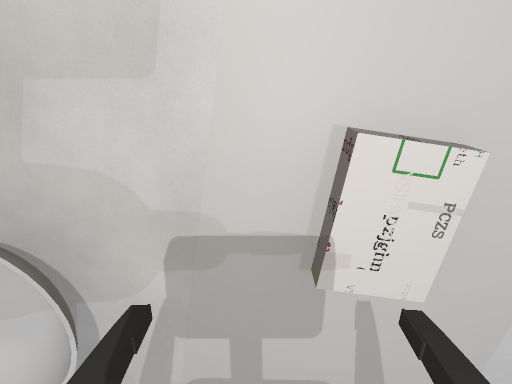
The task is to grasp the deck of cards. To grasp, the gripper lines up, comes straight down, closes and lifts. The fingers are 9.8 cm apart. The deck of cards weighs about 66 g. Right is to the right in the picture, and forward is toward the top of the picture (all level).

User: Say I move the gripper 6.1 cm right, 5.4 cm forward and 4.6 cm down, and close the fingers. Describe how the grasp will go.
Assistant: It's held firmly, and lifts cleanly.

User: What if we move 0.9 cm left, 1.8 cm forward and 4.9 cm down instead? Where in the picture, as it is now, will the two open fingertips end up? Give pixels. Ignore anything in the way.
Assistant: [163, 215] and [348, 218]

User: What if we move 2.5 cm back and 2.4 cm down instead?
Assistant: [174, 314] and [369, 318]
